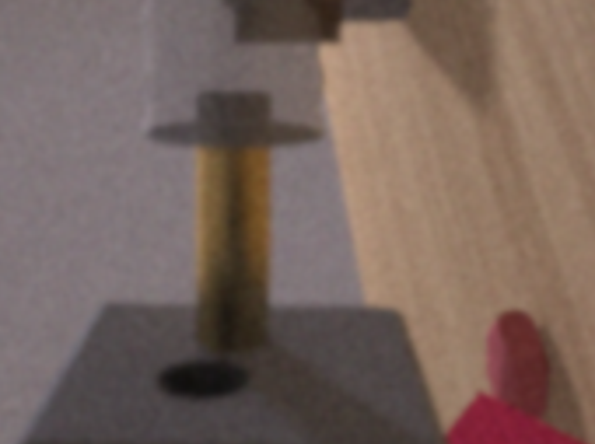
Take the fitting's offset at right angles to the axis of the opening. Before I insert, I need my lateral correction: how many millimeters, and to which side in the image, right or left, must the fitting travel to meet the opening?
2.2 mm, left
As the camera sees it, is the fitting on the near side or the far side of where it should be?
the far side
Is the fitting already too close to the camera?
No
